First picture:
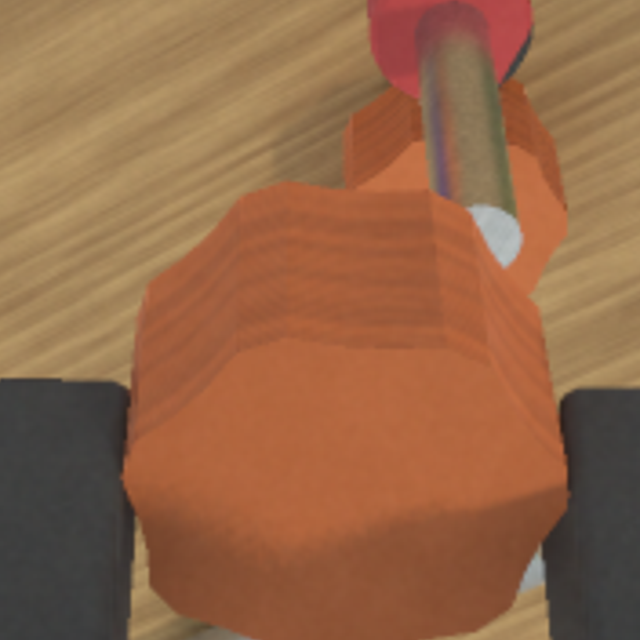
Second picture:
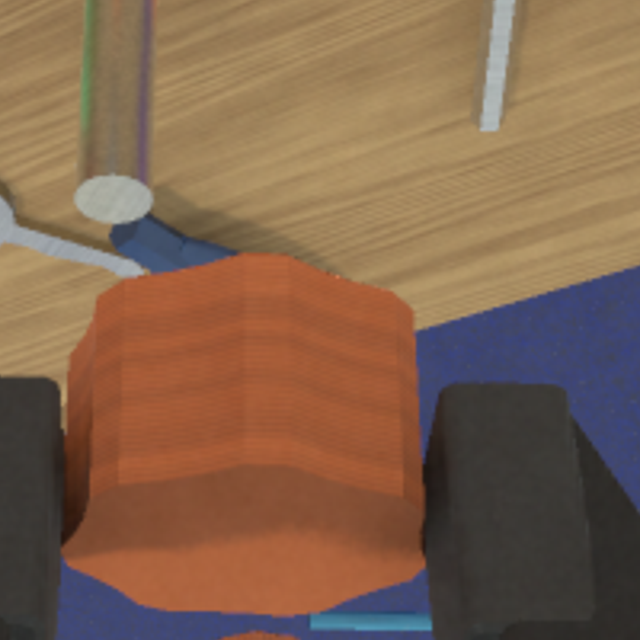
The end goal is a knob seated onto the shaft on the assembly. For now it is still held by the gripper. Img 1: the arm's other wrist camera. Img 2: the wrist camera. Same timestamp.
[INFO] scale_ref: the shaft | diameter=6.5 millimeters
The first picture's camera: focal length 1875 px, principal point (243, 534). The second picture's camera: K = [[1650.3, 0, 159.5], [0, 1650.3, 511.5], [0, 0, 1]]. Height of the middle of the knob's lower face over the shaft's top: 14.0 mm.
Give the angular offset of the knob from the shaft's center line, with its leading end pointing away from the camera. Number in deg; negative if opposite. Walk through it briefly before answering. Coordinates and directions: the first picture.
Leading end at (337, 347)
10 mm back along its center line: (340, 438)
If it were straight, that would be at (340, 441)
The difference has a component of 2.5 px closer to the camera
At about 11.5 px/mm, that's 2.5 / 11.5 = 0.2 mm
Its tail end leans asin(0.2 / 10) = 1° that way, so its leading end points farther from the camera
Final answer: +1

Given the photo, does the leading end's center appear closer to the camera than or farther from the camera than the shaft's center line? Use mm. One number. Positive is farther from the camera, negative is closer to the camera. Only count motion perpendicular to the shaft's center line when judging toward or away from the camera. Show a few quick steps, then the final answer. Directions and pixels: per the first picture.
The first picture: leading end at (337, 347), shaft at (478, 242)
The second picture: leading end at (245, 350), shaft at (113, 199)
Let g be the gap along the axis, d the offset away from the first picture's camera, and s the offset to the right in the first picture
s ≈ -10.7 mm
In the first picture it looks 5.8 mm out along the axis: 0.58 g + 0.81 d + 0.05 s = 5.8
In the second picture it looks 11.3 mm out along the axis: 0.8 g - 0.59 d + 0.11 s = 11.3
Solving: g = 14.0 mm, d = -2.2 mm
Final answer: -2.2

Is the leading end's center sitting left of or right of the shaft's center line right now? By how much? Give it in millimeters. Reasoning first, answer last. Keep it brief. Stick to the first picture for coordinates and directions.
Leading end at (337, 347), shaft at (478, 242)
Gap along the axis ≈ 14.0 mm
Pushed straight on, it lands at (333, 231)
Its miss has a component of 143.1 px left
Scale that way ≈ 13.36 px/mm
Offset = 143.1 / 13.36 = 10.7 mm
Final answer: left, 10.7 mm

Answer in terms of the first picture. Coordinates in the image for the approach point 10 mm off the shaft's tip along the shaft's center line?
(488, 323)

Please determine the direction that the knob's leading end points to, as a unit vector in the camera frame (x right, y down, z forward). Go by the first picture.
[0.01, -0.68, 0.74]

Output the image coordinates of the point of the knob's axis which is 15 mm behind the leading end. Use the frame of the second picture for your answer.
(246, 522)

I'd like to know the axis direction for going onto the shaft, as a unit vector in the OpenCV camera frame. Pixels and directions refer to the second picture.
[0.02, -0.90, 0.44]

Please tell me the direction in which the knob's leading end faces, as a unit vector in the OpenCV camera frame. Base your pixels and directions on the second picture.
[0.02, -0.91, 0.42]

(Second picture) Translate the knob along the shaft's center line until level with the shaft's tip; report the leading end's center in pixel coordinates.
(244, 207)
